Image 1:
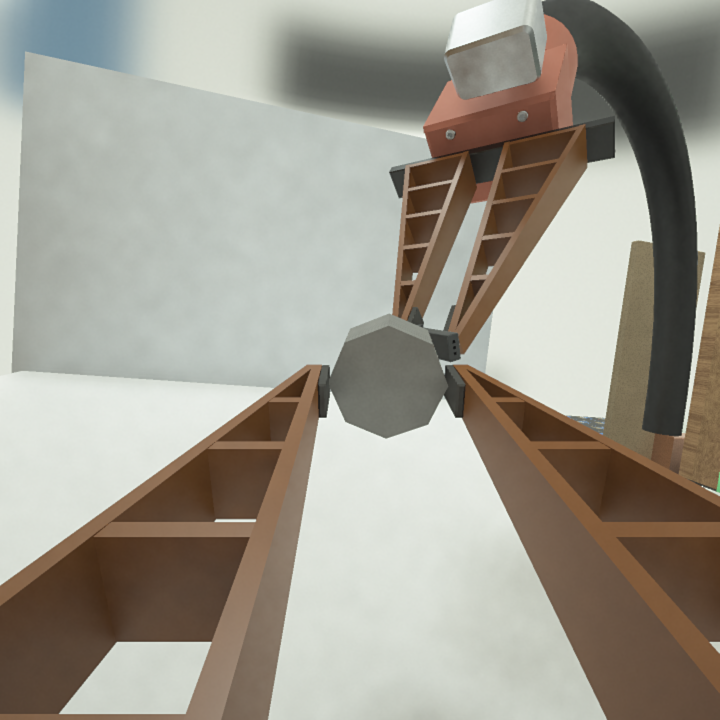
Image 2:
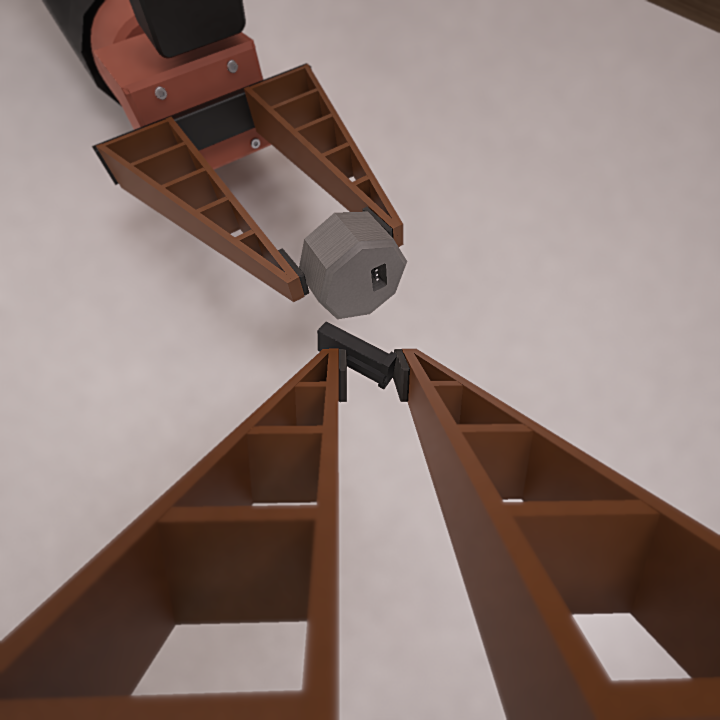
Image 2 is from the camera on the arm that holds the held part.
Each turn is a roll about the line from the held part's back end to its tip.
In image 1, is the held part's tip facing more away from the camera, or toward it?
Toward

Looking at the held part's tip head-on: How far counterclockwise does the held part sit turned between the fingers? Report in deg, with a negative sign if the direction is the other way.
+3

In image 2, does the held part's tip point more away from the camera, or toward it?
Away

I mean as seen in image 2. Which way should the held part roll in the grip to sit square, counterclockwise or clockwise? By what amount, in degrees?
Counterclockwise, 3°
